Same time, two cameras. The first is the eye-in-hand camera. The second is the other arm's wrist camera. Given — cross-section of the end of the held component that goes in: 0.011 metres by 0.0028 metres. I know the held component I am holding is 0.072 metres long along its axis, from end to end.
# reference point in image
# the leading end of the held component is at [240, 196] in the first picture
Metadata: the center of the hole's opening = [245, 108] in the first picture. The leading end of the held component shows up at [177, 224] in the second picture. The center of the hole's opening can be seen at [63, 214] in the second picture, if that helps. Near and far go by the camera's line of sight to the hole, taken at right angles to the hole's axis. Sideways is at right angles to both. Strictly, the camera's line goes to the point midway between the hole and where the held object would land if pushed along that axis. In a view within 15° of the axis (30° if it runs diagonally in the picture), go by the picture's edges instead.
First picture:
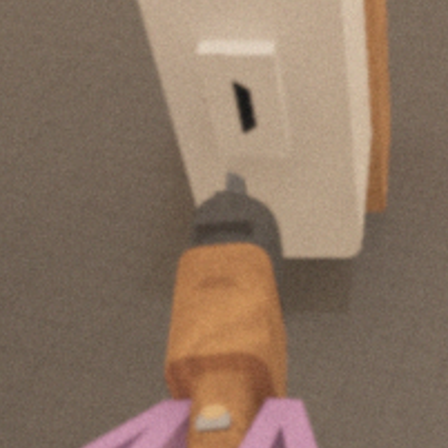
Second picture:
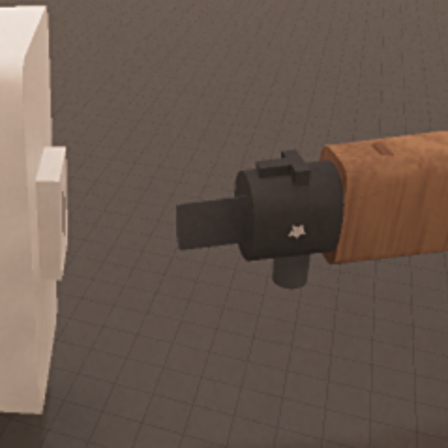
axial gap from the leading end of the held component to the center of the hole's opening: 22 mm
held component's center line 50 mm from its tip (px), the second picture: [434, 193]
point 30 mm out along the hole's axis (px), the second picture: [219, 218]
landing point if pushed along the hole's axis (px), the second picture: [64, 221]
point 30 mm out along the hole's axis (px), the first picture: [219, 211]
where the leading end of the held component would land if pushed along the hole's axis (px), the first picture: [257, 121]

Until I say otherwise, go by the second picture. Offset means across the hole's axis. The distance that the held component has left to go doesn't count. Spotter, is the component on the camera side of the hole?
No

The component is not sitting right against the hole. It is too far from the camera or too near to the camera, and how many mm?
Too far from the camera, by 3 mm.

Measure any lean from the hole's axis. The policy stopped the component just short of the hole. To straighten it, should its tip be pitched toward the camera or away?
Its tip should be pitched away from the camera.

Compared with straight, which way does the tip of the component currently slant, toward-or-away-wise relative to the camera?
Toward the camera
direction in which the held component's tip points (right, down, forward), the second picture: [-0.99, 0.12, 0.05]
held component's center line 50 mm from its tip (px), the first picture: [230, 402]

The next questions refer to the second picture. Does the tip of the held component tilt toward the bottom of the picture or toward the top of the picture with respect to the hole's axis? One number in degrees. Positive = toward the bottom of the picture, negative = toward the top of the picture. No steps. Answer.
8.7

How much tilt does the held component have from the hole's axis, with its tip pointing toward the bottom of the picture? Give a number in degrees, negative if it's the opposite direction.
8.7

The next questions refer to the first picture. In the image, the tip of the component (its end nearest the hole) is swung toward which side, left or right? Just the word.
left

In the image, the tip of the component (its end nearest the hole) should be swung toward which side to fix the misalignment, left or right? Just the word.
right

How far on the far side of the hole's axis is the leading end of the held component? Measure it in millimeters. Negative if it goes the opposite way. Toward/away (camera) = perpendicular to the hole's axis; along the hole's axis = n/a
2

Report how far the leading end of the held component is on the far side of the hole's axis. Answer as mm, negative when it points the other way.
2
